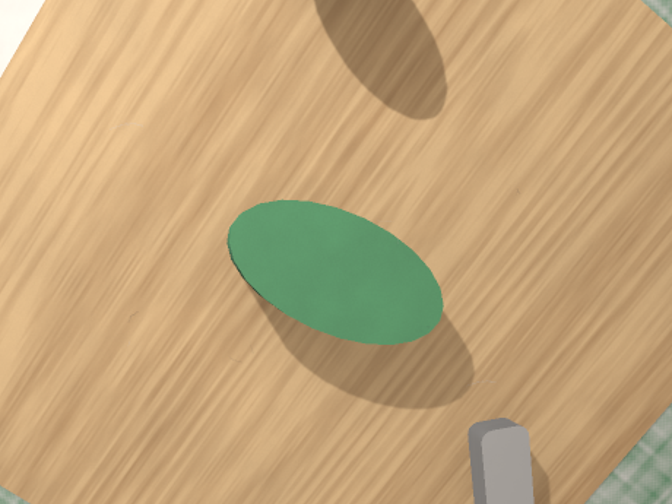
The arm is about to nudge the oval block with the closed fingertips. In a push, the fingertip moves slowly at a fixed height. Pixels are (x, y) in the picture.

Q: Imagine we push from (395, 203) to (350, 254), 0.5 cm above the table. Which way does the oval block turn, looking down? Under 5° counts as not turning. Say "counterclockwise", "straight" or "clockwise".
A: straight
